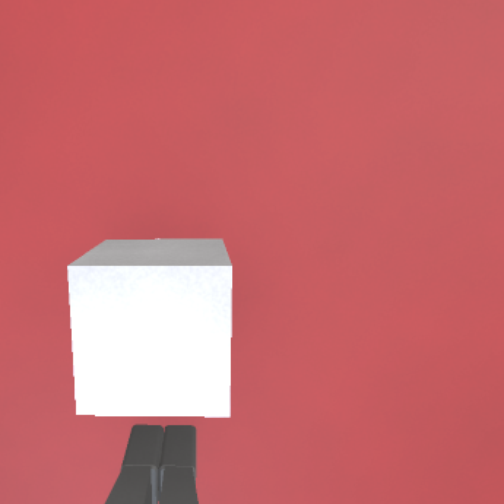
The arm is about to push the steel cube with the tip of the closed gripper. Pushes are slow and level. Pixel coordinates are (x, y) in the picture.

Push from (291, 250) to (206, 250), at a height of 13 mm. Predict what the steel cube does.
It slides, and turns counterclockwise by about 20° (seen from above).
